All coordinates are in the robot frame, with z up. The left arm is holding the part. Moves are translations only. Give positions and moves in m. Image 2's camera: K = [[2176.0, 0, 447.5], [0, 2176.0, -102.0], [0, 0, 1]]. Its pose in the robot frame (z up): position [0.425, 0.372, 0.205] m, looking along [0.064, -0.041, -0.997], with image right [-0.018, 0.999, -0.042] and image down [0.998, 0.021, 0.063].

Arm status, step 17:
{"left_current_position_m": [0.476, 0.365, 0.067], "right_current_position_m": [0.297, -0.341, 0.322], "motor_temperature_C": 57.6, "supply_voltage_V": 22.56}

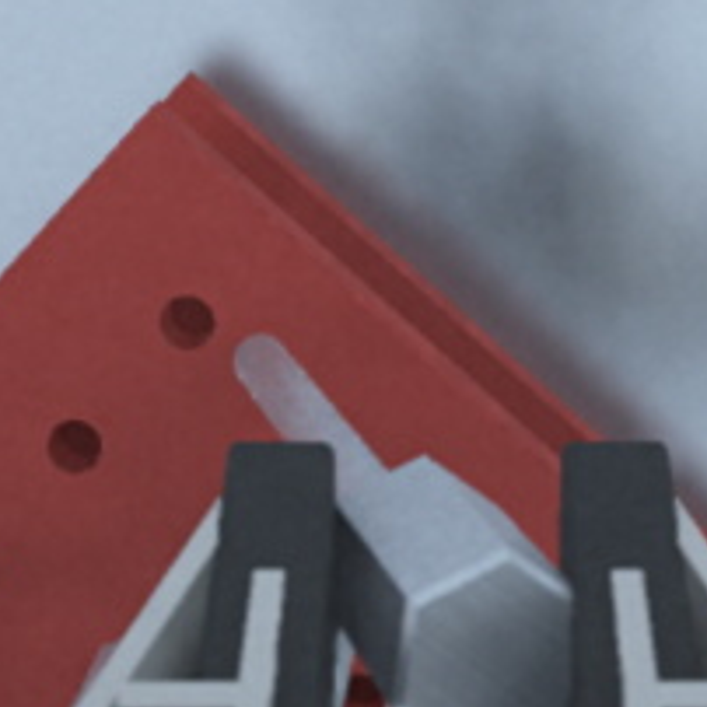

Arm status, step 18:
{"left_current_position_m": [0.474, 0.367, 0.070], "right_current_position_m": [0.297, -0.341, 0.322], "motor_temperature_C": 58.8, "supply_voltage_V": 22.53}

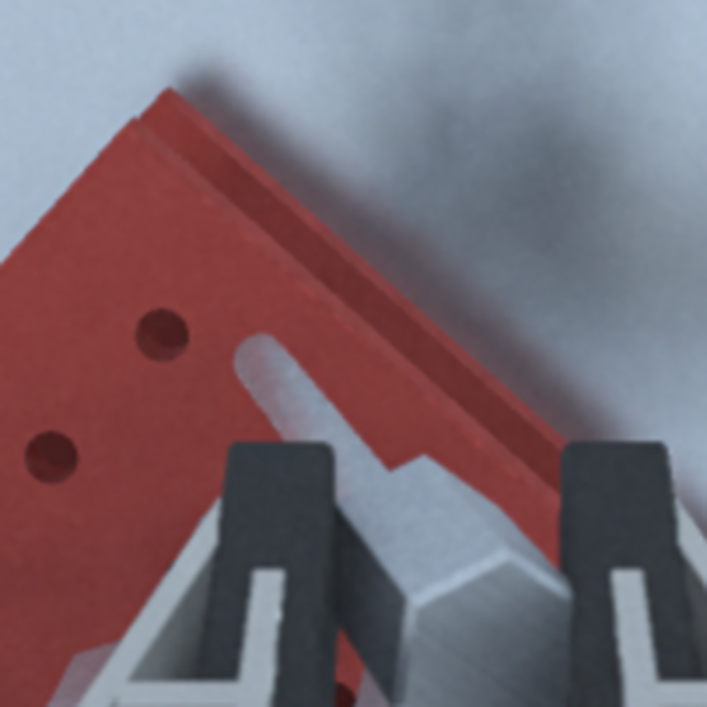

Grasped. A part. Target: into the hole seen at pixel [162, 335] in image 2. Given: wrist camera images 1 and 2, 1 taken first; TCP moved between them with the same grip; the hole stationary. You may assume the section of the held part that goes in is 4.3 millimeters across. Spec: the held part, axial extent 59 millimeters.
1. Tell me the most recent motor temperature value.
58.8 C
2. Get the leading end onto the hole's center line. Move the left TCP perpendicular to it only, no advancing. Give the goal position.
[0.474, 0.358, 0.070]
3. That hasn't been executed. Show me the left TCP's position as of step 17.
[0.476, 0.365, 0.067]
